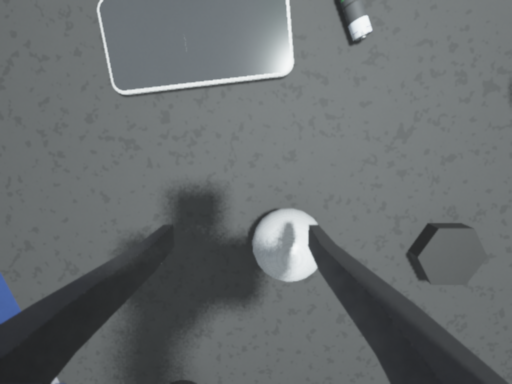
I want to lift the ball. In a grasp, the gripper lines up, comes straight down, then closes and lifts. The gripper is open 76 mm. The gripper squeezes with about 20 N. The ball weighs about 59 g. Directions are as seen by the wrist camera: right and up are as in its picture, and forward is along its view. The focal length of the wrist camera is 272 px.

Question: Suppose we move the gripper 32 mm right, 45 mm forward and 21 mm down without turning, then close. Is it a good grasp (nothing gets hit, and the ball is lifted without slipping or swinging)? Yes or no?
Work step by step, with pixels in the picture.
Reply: Open fingertips: [236, 253] and [340, 253]
Their height above the table: 49 mm
Way in: clear.
The fingers overlap it by 8 mm from their tips.
They meet a corner or a slope.
That's too steep for friction to hold.
Answer: No

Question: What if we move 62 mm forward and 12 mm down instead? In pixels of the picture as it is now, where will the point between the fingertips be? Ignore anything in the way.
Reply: [245, 237]

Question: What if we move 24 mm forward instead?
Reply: [242, 229]

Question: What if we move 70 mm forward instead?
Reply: [245, 222]

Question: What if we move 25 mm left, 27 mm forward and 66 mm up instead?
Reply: [205, 129]

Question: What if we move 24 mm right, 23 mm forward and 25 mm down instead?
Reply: [279, 268]

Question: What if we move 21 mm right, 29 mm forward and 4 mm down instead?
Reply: [273, 234]

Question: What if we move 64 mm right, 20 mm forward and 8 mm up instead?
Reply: [342, 218]
